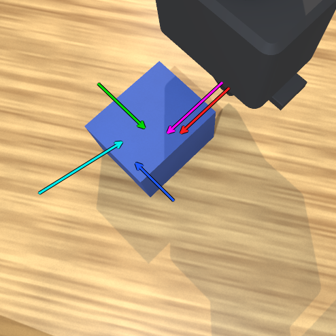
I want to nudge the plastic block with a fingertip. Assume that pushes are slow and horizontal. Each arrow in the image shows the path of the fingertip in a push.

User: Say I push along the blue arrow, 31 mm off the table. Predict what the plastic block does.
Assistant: It slides, and turns clockwise by about 25° (seen from above).
